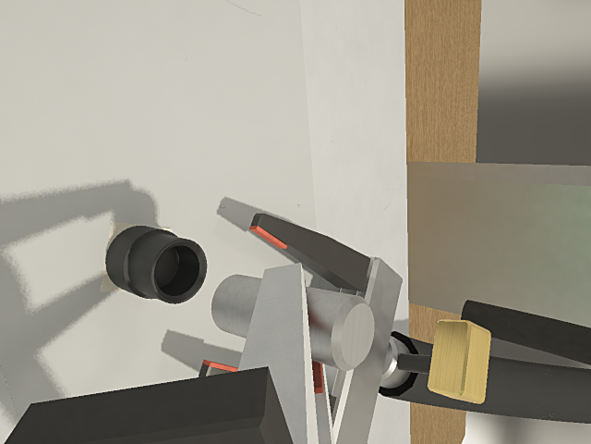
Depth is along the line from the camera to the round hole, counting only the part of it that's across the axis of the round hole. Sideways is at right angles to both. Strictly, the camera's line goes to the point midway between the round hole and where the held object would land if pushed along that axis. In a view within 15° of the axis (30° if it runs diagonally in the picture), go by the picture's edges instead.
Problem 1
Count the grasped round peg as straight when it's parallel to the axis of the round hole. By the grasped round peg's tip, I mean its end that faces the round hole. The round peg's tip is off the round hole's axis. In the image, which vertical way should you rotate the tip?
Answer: Up
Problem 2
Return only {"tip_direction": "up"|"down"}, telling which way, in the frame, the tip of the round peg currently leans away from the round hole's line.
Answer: {"tip_direction": "down"}
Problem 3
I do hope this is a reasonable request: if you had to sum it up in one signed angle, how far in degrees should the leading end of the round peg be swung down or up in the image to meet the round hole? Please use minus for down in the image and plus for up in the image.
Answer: +3.2°
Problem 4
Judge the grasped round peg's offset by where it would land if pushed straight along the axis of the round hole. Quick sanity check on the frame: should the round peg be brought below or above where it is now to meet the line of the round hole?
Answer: Above
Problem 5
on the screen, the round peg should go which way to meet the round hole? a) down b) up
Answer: b
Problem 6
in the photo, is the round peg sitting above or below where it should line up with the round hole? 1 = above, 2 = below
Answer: 2
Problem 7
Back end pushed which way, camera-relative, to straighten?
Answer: Away from the camera.
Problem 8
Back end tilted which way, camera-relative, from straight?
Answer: Toward the camera.
